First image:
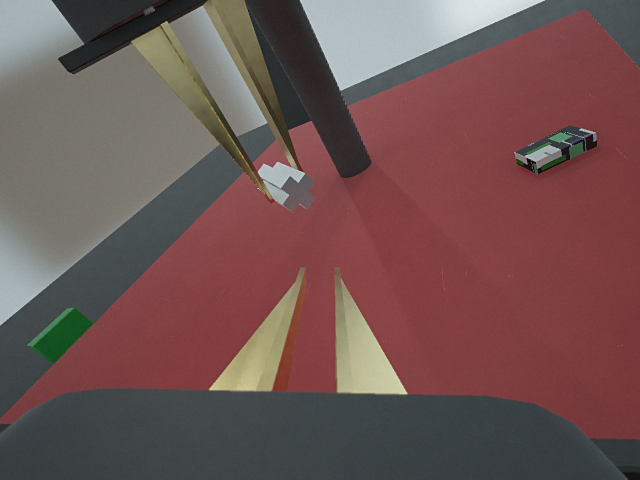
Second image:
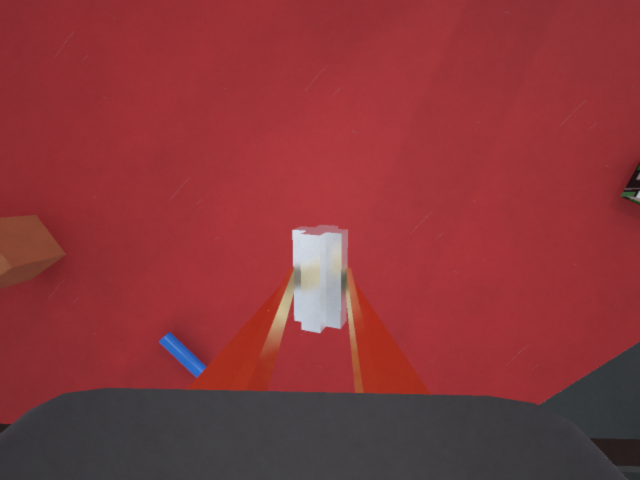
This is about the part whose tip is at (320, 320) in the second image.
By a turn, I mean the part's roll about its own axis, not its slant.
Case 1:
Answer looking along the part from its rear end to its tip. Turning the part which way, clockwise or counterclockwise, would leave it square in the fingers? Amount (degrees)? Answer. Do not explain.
Counterclockwise, 19.7°
